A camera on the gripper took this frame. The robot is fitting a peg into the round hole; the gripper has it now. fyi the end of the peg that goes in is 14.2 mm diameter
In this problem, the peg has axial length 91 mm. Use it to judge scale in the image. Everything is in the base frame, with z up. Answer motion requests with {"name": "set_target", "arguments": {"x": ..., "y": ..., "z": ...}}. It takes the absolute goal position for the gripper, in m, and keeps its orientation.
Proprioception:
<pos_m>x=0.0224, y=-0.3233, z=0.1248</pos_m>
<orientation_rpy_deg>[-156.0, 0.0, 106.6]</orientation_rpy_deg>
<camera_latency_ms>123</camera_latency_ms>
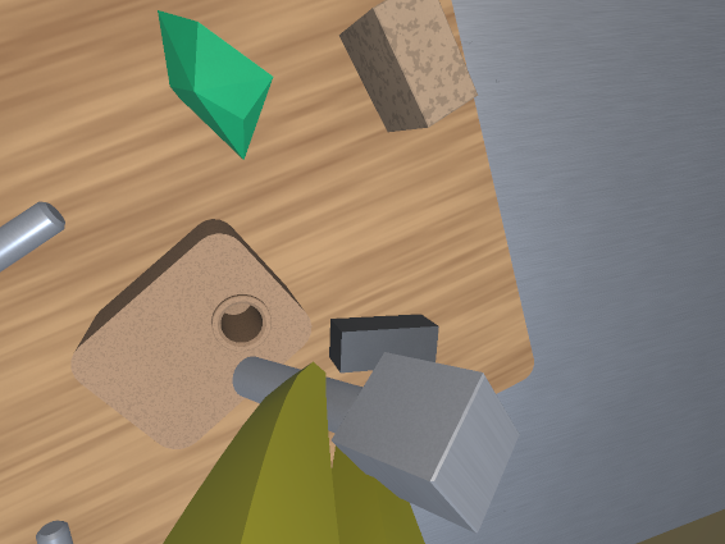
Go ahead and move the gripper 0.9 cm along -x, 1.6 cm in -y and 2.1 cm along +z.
{"name": "set_target", "arguments": {"x": 0.0134, "y": -0.3393, "z": 0.1458}}
